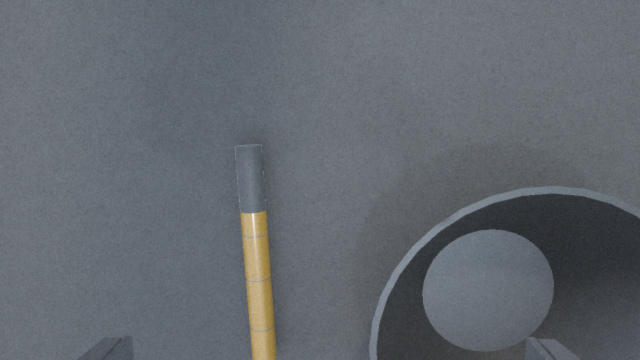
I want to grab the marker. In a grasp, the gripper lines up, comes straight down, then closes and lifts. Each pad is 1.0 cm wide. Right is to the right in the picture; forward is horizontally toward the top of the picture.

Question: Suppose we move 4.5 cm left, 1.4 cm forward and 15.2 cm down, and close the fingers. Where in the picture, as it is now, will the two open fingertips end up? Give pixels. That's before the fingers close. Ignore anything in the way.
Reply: [168, 191] and [341, 190]

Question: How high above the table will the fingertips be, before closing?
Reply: 0.5 cm

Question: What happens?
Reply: It's held firmly, and lifts cleanly.

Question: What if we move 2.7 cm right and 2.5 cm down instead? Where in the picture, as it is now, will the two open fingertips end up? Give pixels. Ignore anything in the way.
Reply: [246, 308] and [571, 309]
